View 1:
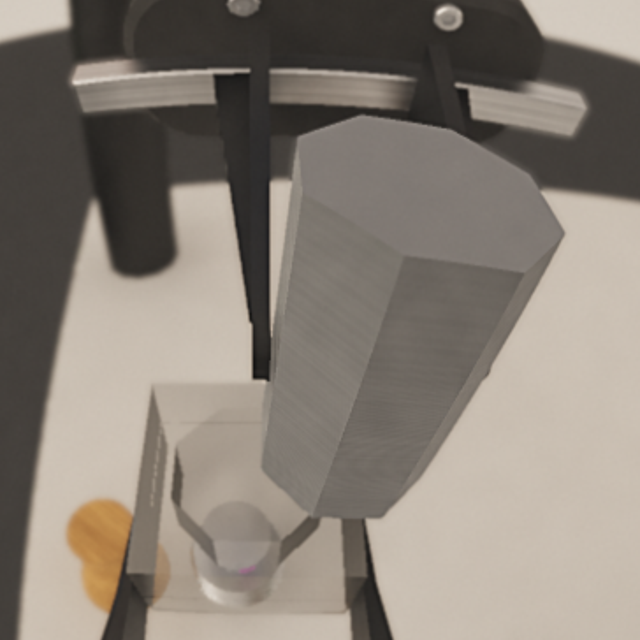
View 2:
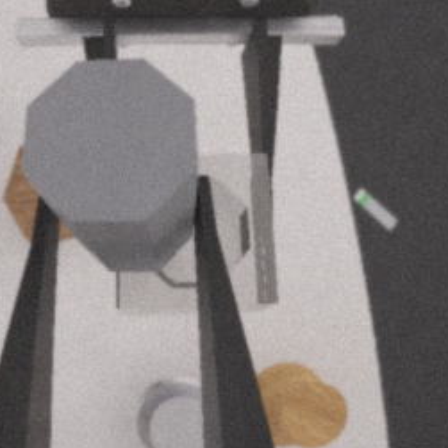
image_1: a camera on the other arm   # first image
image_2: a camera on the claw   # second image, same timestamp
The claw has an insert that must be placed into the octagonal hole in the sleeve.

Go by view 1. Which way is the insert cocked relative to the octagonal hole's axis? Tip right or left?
left

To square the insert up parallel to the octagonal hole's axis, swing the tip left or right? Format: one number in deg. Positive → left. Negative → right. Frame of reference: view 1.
-4

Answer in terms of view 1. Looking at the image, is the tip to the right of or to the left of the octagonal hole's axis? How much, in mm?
right, 14.5 mm

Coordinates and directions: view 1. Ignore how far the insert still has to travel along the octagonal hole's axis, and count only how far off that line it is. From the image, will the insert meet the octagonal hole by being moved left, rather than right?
Yes
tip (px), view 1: (341, 444)
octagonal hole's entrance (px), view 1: (248, 470)
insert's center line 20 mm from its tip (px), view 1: (372, 360)
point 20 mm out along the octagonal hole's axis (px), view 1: (246, 400)
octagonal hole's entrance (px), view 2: (195, 228)
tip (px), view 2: (134, 216)
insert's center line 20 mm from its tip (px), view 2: (125, 189)
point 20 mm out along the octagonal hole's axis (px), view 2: (205, 206)
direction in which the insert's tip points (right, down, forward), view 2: [0.06, 0.43, 0.90]
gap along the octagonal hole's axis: 9.8 mm
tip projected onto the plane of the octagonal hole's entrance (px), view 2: (134, 226)
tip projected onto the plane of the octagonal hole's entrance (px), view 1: (334, 474)

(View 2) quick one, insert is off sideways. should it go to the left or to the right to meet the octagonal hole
to the right

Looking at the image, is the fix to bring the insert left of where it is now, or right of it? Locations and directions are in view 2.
The fix is to bring it right.
